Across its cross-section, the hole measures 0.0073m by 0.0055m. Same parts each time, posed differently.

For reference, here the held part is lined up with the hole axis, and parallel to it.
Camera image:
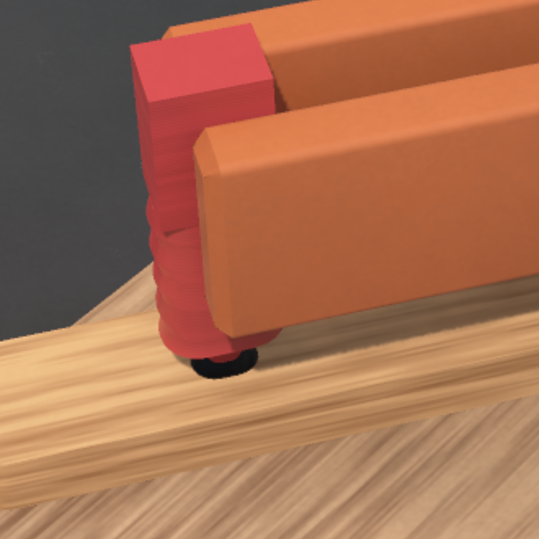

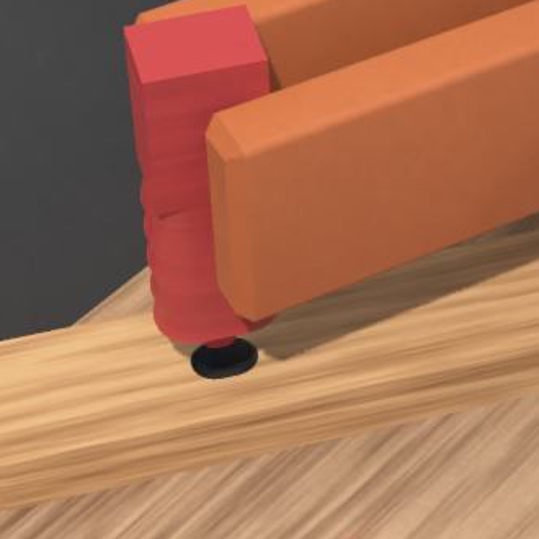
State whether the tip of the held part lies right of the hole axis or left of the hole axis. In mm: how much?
Left, 0.4 mm
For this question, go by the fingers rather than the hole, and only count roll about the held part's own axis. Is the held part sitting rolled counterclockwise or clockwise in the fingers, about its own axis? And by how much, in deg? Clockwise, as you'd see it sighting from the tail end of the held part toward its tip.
Clockwise, 12.3 degrees
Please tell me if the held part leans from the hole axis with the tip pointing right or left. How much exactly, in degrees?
0.0 degrees
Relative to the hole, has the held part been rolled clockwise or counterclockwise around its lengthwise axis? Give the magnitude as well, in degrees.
0.0 degrees
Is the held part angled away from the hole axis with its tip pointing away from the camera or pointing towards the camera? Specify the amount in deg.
Towards, 0.1 degrees

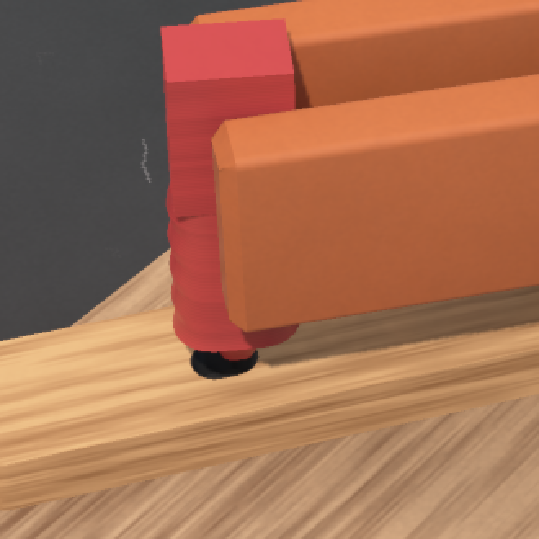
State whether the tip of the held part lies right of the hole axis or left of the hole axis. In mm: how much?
Right, 1.5 mm
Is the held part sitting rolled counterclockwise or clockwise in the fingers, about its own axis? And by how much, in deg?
Clockwise, 4.9 degrees
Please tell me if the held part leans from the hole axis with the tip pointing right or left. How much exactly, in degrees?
Left, 1.6 degrees
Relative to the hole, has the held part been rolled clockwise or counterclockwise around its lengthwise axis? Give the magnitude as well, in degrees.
Clockwise, 8.4 degrees
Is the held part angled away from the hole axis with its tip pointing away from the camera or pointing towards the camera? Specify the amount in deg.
Towards, 1.9 degrees

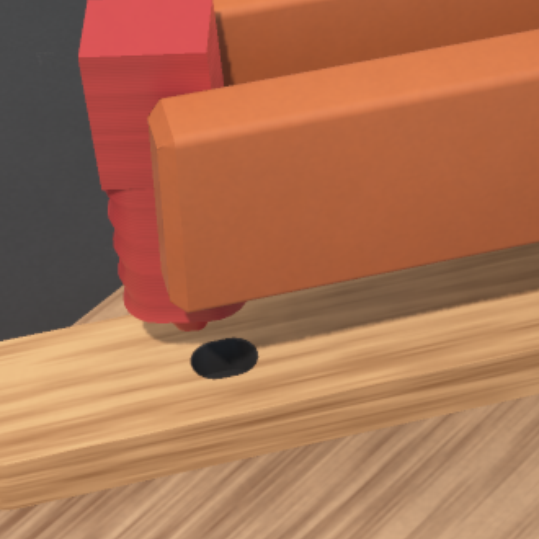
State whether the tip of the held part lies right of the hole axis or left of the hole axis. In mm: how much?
Left, 3.3 mm
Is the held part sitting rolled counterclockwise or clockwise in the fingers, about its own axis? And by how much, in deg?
Clockwise, 16.5 degrees
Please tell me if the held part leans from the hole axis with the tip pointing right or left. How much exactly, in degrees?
Right, 2.4 degrees
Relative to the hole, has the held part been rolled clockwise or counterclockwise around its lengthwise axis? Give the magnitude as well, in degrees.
Clockwise, 16.5 degrees
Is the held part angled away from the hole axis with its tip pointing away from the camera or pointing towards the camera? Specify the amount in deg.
Towards, 0.3 degrees

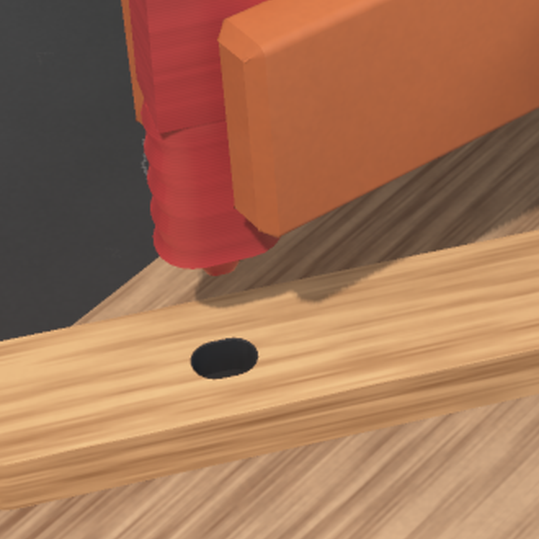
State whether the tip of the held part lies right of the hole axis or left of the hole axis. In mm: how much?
Right, 0.3 mm
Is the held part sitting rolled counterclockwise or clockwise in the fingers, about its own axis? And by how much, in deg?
Clockwise, 18.2 degrees
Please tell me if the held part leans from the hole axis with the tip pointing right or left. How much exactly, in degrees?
Left, 0.1 degrees
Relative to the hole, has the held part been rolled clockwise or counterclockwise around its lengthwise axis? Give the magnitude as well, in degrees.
Counterclockwise, 2.4 degrees
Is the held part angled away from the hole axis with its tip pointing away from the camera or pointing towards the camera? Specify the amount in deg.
Towards, 0.8 degrees

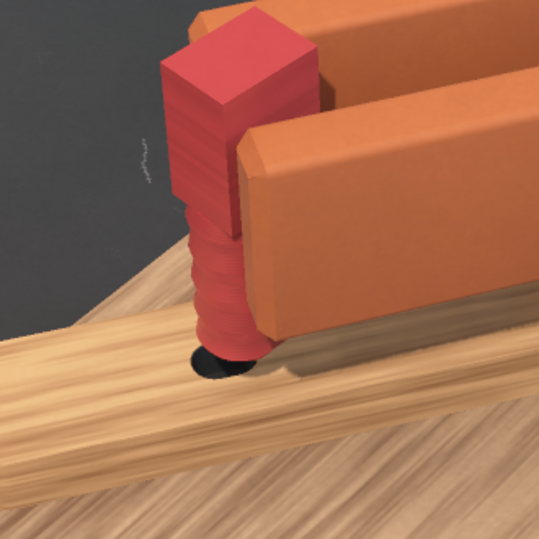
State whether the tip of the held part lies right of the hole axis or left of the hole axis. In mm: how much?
Right, 3.8 mm
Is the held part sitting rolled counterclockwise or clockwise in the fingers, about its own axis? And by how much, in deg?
Counterclockwise, 27.1 degrees
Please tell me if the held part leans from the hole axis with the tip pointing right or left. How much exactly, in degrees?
0.0 degrees
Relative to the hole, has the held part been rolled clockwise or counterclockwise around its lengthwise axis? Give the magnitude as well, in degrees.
Counterclockwise, 28.6 degrees
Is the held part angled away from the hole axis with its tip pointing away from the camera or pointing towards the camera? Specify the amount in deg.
0.0 degrees

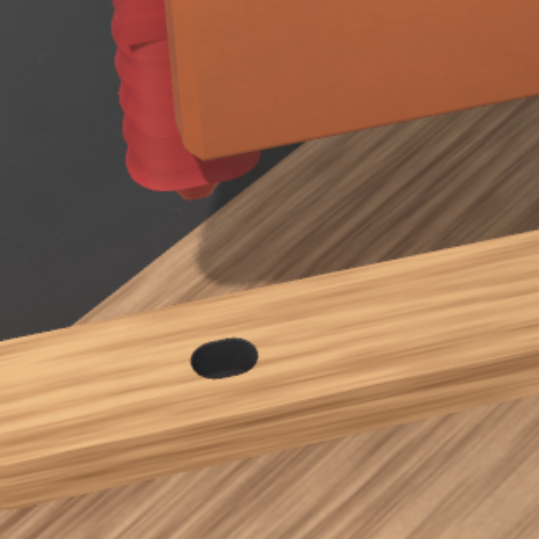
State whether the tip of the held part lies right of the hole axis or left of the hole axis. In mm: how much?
Left, 1.5 mm
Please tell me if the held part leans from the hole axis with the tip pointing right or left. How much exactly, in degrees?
Left, 0.1 degrees
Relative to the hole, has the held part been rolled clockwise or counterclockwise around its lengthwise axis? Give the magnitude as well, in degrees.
0.0 degrees
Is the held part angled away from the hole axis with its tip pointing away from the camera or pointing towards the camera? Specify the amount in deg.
0.0 degrees

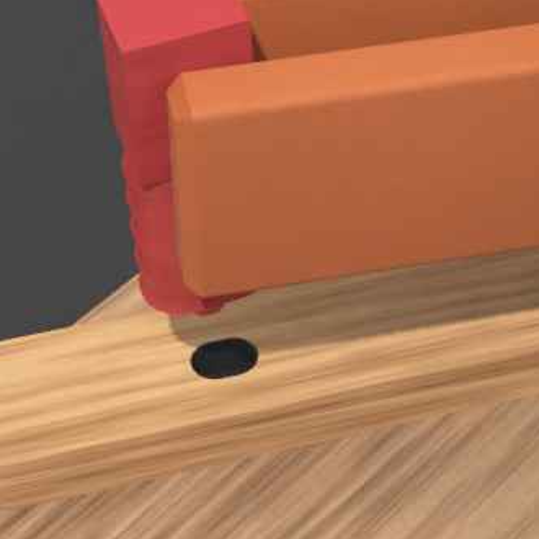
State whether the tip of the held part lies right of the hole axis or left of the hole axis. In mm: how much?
Left, 1.4 mm
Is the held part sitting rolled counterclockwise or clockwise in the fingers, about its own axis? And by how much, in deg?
Counterclockwise, 7.1 degrees
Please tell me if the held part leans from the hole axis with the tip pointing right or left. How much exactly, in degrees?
Right, 1.3 degrees
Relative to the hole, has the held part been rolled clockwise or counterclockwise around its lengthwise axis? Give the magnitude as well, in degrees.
Counterclockwise, 4.3 degrees
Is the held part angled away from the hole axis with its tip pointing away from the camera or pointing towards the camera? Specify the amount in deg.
Away, 1.8 degrees
